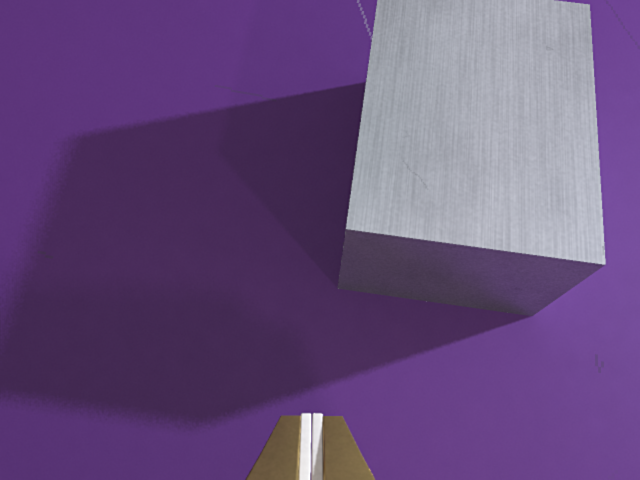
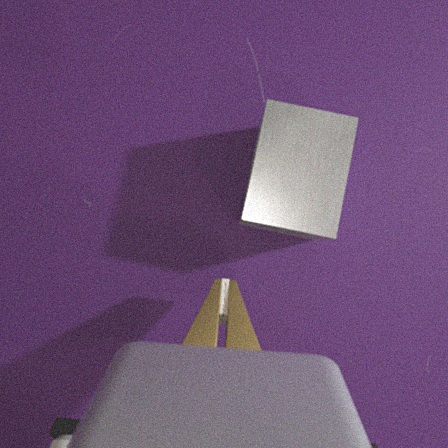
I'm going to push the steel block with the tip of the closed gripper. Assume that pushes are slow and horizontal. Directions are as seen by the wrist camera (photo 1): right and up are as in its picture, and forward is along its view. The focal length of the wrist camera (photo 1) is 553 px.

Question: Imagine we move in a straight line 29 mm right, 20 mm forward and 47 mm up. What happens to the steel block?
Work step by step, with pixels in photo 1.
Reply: The push goes from (311, 433) to (433, 208).
In photo 1, it goes mostly up.
The center of mass is at (458, 152).
The push's line passes through the center of mass.
Pushing up, through the center of mass, slides it with almost no turn.
Answer: It slides along with almost no turn.

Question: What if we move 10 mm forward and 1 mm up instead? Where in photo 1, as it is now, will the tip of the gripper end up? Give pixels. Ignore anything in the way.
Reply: (312, 410)
